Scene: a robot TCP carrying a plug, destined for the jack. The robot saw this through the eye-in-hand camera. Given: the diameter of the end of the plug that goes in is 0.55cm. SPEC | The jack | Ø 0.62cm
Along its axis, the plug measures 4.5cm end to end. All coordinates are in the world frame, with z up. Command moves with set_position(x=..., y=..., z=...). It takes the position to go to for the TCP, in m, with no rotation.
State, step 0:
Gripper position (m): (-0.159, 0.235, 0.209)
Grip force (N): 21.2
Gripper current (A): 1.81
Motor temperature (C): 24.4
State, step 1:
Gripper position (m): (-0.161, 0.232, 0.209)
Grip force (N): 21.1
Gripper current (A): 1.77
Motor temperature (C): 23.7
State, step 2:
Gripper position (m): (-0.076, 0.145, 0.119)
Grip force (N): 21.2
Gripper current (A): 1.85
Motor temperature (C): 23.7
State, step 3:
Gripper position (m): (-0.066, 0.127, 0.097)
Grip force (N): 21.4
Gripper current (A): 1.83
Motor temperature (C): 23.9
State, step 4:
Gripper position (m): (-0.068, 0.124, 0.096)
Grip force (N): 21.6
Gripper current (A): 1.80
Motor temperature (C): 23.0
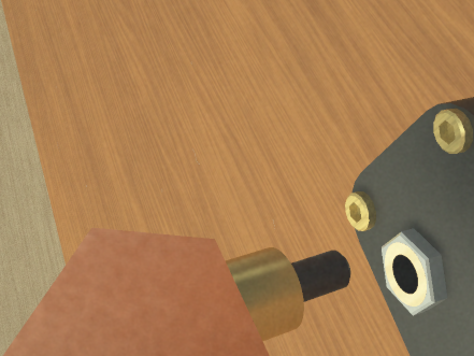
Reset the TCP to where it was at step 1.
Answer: set_position(x=-0.161, y=0.232, z=0.209)
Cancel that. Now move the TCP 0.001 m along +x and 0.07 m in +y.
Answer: set_position(x=-0.067, y=0.194, z=0.096)
